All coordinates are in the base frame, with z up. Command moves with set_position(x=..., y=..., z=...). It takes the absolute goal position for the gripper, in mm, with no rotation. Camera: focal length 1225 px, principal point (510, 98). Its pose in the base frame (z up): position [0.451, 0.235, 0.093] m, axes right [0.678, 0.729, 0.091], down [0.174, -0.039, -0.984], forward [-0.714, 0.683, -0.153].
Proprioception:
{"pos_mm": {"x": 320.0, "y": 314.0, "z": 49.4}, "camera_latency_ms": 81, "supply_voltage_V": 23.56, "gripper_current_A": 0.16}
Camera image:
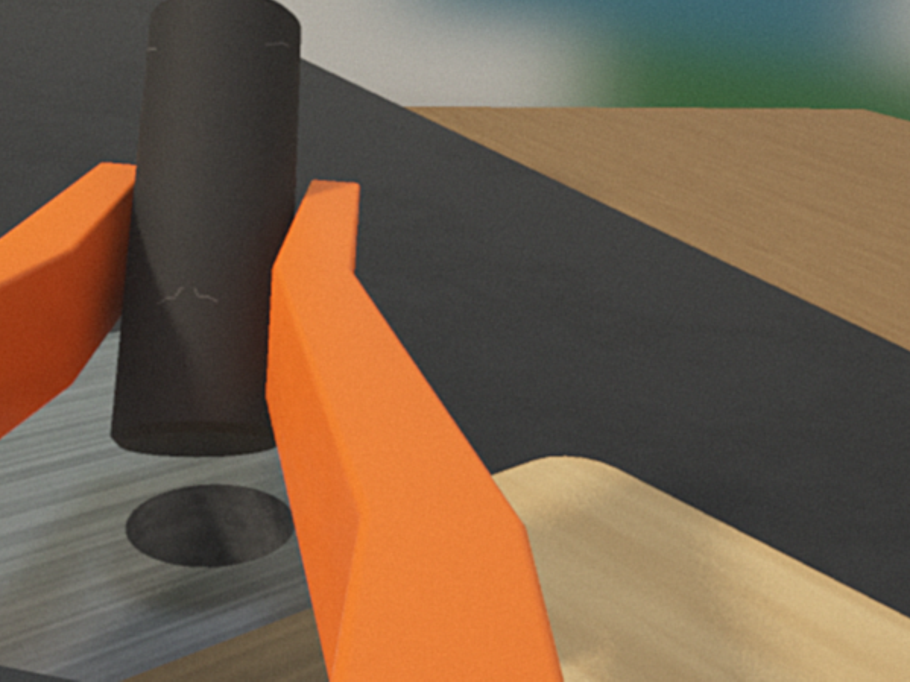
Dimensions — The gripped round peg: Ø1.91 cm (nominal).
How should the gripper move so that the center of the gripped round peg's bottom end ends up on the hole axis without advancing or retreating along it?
set_position(x=314.0, y=319.8, z=49.4)
